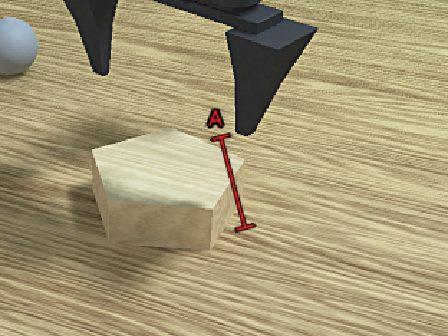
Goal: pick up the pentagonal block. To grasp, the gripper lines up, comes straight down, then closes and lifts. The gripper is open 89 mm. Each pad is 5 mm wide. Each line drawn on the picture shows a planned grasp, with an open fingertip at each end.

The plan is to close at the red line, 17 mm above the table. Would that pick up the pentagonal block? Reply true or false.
false
